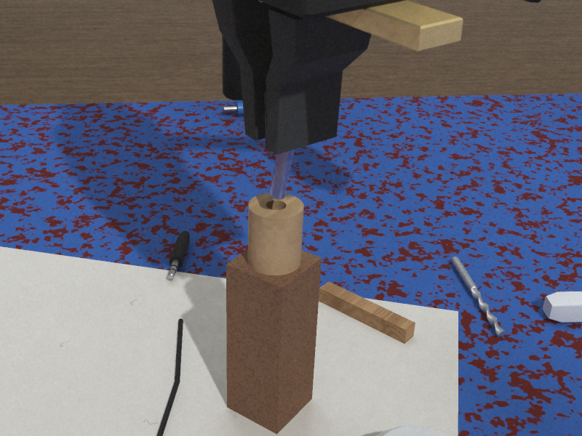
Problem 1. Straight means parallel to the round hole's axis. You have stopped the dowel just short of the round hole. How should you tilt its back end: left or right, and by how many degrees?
Left, 9°

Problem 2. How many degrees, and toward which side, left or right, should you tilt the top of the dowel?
9 degrees, left

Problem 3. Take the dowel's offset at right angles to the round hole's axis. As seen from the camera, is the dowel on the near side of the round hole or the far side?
near

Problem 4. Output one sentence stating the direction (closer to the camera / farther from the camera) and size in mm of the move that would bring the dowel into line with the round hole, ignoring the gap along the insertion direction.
Move it 7.3 mm farther from the camera.

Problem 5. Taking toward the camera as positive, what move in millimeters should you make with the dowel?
-7.3 mm
